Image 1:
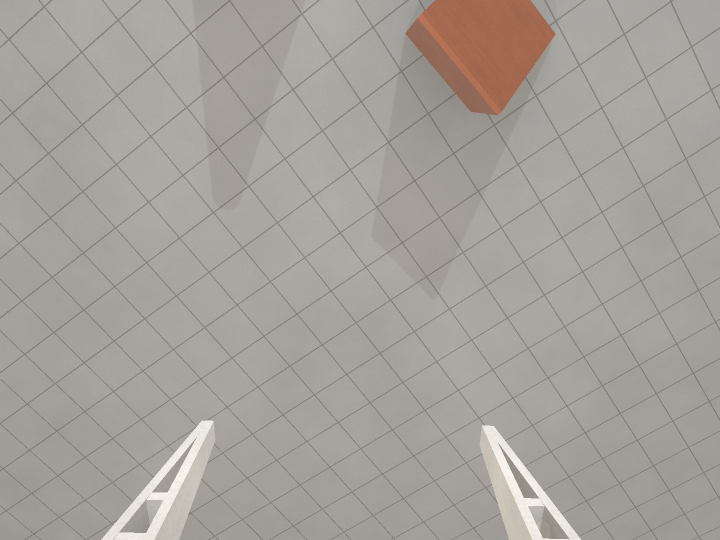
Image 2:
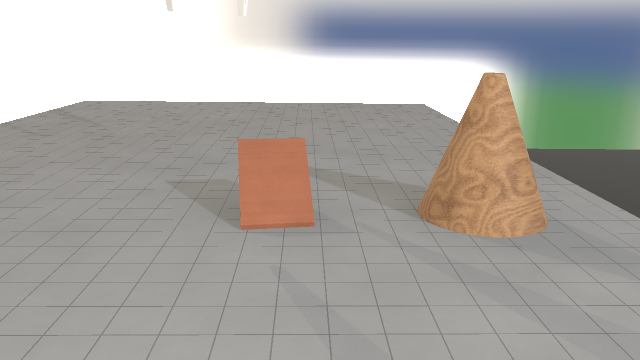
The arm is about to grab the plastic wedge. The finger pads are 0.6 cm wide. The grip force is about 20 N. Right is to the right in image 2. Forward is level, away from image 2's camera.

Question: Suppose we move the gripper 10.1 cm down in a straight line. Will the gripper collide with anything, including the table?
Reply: No
